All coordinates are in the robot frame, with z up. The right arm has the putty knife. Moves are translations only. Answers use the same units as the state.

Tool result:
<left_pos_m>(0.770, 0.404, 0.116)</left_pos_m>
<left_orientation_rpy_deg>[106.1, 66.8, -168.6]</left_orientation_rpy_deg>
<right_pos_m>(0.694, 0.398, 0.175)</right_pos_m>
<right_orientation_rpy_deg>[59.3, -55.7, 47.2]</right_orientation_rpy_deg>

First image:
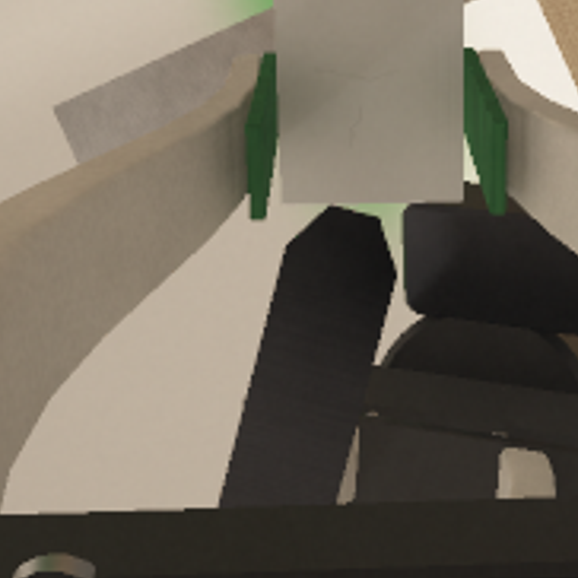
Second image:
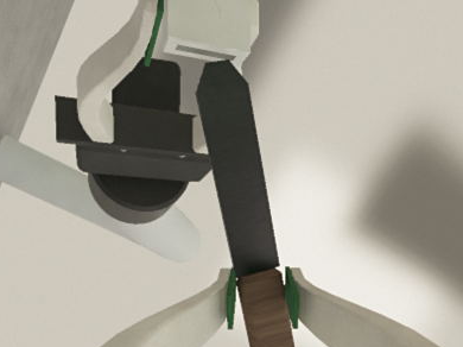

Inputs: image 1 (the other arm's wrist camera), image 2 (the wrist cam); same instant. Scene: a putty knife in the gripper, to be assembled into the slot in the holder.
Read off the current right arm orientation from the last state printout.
[59.3, -55.7, 47.2]
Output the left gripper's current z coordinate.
0.116
